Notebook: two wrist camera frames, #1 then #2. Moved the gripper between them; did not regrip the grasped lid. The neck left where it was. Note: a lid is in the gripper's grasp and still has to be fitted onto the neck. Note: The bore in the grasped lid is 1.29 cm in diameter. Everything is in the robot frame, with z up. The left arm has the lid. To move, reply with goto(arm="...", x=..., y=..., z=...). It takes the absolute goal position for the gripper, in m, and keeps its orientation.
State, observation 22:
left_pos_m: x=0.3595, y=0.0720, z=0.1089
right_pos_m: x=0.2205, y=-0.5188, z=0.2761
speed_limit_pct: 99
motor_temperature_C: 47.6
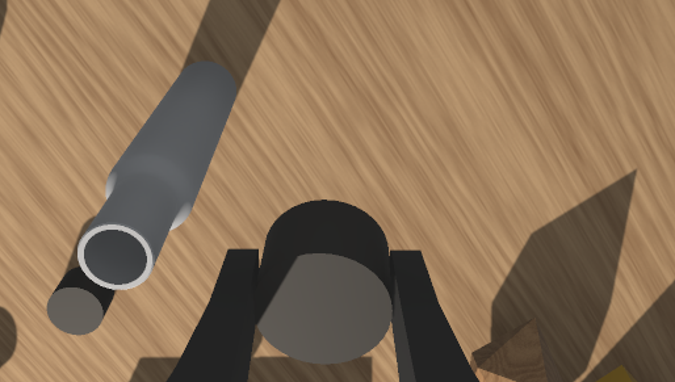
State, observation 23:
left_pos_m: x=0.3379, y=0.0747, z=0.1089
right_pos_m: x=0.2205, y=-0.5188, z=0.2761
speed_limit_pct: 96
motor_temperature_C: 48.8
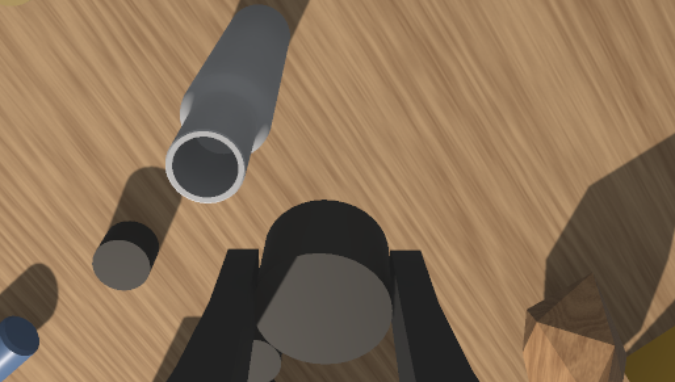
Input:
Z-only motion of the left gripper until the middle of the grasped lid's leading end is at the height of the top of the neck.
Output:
goto(arm="left", x=0.3379, y=0.0747, z=0.0942)
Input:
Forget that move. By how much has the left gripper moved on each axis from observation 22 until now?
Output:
x=-0.0216, y=0.0027, z=0.0000
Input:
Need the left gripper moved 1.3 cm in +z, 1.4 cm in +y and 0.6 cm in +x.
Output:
goto(arm="left", x=0.3439, y=0.0887, z=0.1219)
